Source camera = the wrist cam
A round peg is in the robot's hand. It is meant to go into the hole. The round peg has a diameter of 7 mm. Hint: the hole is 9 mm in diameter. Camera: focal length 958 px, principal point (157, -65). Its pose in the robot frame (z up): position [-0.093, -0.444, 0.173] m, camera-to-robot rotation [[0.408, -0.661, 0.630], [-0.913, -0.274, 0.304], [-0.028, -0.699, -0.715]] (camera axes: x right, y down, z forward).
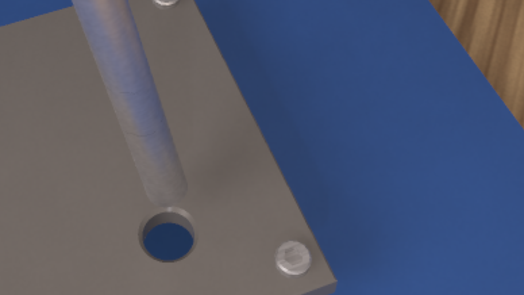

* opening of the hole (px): (168, 233)
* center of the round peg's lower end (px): (167, 188)
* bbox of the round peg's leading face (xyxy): [146, 170, 187, 207]
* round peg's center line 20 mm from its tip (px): (143, 121)
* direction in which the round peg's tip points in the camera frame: [0.19, 0.70, 0.69]
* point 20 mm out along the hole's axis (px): (165, 172)
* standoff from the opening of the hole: 7.8 mm
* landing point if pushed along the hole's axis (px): (168, 211)

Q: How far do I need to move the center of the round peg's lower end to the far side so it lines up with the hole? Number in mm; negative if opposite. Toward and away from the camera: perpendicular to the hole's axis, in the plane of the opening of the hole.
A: -4.2

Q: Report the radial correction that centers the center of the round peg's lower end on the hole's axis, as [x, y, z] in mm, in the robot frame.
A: [-3.8, -1.7, 0.0]

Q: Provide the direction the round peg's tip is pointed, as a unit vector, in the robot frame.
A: [0.05, -0.16, -0.99]

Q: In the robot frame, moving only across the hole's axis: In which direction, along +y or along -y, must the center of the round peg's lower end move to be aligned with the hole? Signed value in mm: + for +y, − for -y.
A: -1.7

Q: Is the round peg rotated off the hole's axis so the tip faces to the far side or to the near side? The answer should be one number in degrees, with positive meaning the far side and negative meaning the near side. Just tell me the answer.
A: -1

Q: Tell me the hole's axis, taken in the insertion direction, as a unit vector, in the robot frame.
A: [0.00, 0.00, -1.00]

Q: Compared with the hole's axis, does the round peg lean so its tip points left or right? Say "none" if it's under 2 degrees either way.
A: right
